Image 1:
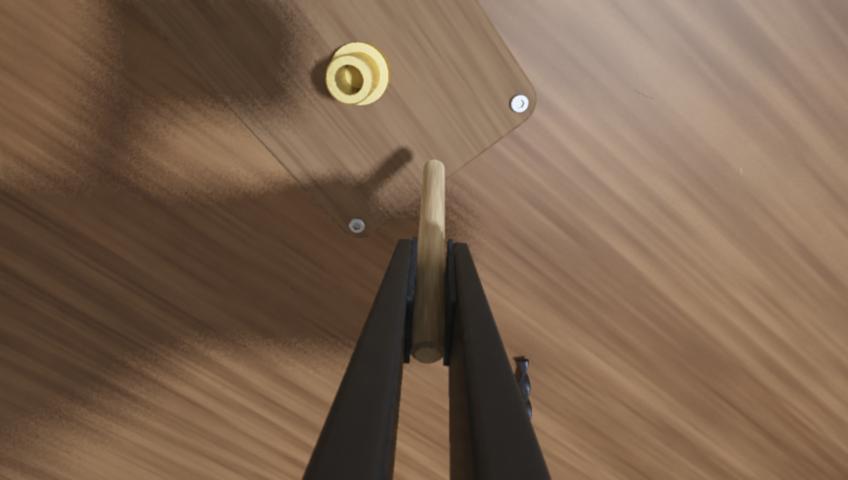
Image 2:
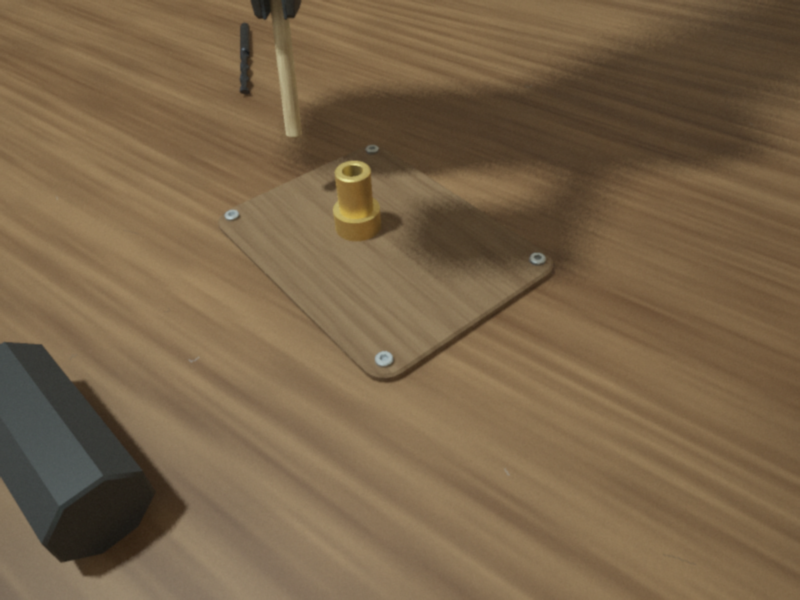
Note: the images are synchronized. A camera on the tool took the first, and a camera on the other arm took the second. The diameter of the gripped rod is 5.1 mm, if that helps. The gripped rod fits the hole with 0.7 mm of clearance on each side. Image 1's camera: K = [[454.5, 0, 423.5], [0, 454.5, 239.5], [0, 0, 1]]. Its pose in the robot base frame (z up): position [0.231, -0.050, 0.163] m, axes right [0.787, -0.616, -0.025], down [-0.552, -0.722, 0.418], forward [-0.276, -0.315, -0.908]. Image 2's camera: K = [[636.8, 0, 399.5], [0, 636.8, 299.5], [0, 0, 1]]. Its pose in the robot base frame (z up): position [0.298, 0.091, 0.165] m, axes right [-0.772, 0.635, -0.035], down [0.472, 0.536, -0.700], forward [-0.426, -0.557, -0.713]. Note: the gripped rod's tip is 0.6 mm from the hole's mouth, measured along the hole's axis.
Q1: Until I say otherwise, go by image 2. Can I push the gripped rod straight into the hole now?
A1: Not yet. Swing the gripped rod's tail end 2° left and 14° closer to the camera, pivoting on its tip. Shift the gripped rod 16.4 mm right and 22.4 mm closer to the camera. Then slide it straight in.
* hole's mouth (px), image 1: [349, 80]
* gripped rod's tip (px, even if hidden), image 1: [434, 167]
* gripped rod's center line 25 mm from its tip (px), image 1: [431, 230]
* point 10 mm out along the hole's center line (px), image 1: [340, 84]
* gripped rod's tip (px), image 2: [294, 136]
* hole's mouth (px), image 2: [352, 170]
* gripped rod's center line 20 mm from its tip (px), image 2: [286, 71]
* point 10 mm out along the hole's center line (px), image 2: [349, 141]
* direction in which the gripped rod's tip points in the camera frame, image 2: [0.03, 0.85, 0.53]
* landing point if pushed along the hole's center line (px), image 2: [294, 137]
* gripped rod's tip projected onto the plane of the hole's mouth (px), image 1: [434, 167]
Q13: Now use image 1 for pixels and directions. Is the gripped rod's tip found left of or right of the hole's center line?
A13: right
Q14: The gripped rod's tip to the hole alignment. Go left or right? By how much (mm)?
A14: 19.3 mm left
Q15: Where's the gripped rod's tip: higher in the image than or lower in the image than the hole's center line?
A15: lower
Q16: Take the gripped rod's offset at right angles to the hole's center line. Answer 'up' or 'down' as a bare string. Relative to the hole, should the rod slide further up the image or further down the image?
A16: up
